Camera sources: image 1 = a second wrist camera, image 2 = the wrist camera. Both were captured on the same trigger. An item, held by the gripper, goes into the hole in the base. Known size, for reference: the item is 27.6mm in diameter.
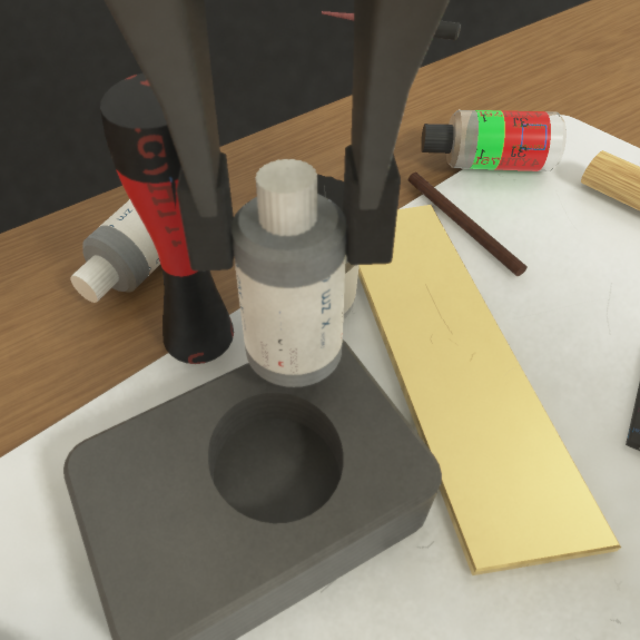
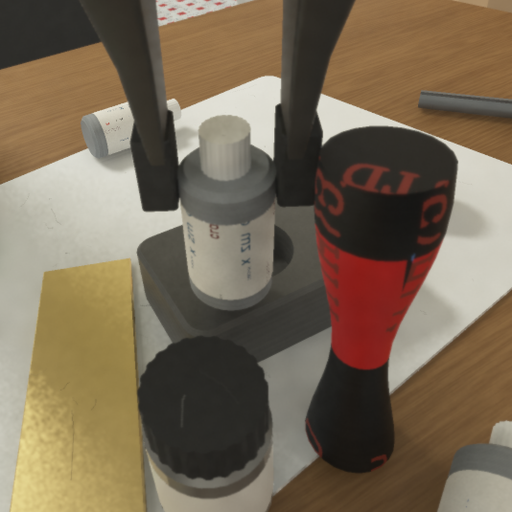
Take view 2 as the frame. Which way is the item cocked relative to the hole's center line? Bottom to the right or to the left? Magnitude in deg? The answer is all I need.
1° left
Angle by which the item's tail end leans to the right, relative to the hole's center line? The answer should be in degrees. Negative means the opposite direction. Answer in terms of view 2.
1
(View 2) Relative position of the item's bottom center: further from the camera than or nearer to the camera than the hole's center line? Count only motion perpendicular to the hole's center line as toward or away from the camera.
nearer
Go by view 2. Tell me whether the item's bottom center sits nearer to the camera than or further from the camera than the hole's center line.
nearer
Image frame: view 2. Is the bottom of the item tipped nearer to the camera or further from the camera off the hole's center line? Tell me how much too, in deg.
6° further
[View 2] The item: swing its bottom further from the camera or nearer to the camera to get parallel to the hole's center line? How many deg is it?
6° nearer
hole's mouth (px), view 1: (274, 452)
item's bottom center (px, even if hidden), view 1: (293, 351)
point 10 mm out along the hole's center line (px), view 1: (274, 435)
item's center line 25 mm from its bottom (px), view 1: (290, 291)
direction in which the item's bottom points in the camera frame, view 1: [0.10, 0.76, 0.64]
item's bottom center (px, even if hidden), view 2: (230, 280)
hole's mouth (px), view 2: (245, 248)
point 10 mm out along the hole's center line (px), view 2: (244, 228)
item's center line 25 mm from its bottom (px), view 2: (228, 228)
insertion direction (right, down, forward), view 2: [0.12, 0.82, 0.56]
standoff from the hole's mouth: 9.3 mm
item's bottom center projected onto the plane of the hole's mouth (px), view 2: (232, 299)
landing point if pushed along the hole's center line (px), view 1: (293, 369)
